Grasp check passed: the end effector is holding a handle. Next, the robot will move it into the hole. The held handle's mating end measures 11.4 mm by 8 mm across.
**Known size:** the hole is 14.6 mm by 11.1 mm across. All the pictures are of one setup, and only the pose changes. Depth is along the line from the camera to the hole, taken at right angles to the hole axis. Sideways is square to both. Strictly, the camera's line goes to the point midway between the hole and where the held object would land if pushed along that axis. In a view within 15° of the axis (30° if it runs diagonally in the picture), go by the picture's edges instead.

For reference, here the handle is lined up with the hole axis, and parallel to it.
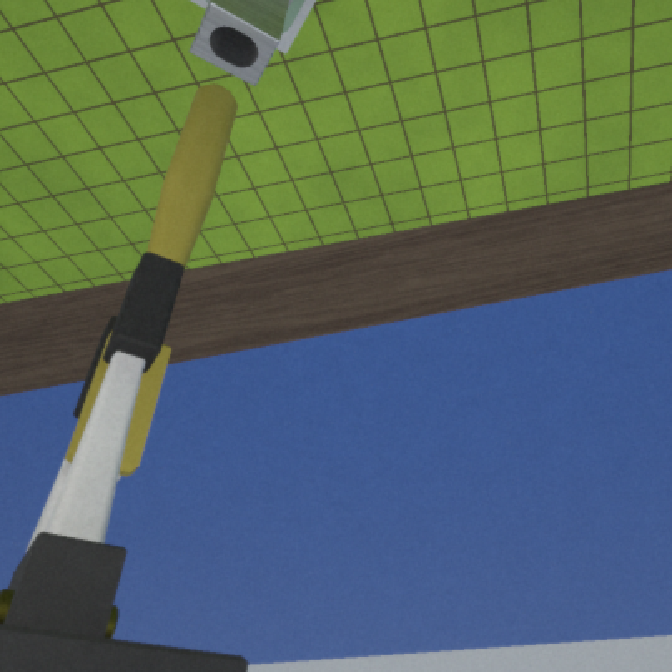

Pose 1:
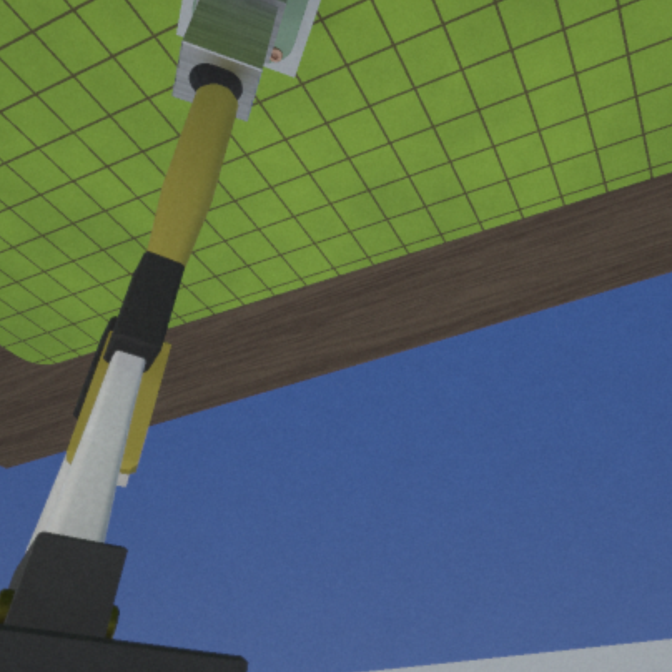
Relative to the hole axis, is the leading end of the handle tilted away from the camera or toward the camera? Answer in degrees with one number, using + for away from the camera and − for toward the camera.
0
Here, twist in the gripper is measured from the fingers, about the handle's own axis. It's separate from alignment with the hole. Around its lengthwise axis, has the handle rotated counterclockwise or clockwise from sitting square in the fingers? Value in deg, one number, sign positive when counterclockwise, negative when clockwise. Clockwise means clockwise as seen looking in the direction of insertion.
10
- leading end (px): (219, 92)
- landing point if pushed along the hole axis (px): (221, 86)
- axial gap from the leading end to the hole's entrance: 3.3 mm

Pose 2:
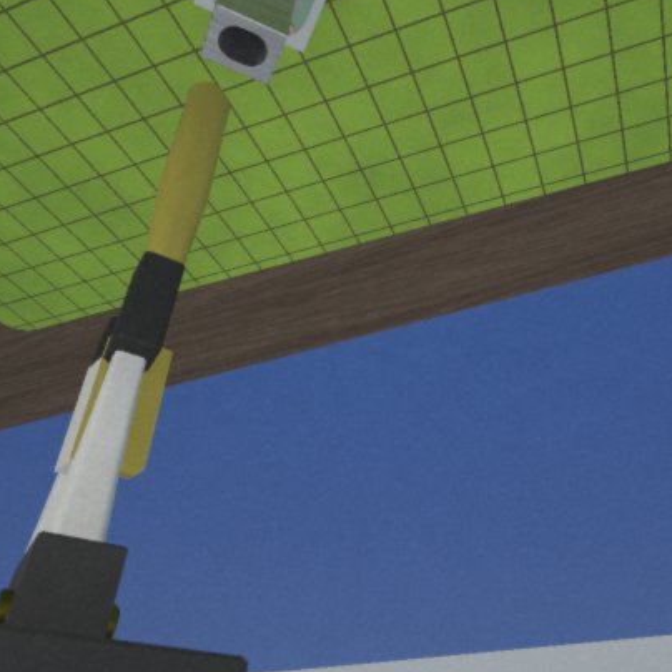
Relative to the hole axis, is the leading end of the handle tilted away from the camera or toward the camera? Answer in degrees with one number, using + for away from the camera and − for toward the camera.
0
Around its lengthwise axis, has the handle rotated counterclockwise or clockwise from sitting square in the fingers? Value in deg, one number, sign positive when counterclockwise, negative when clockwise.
-12
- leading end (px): (212, 91)
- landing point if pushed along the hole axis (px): (227, 46)
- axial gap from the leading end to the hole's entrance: 23.7 mm
